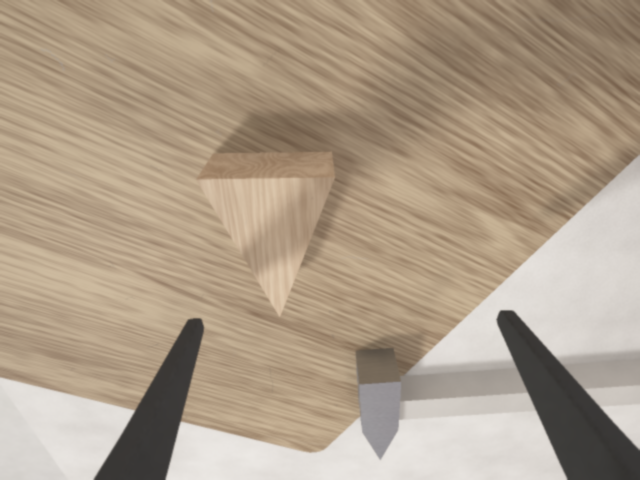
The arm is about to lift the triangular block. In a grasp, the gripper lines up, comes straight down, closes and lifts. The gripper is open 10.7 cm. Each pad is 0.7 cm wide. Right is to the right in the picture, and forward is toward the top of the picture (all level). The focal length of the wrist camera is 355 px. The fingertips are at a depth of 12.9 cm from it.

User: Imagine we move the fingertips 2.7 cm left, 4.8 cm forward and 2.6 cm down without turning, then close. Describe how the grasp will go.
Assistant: It's held firmly, and lifts cleanly.

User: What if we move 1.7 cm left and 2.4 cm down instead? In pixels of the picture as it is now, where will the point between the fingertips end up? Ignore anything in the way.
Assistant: (305, 276)

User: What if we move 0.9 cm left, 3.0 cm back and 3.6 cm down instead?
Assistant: (323, 307)

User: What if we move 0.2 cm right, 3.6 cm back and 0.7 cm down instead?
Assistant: (349, 364)
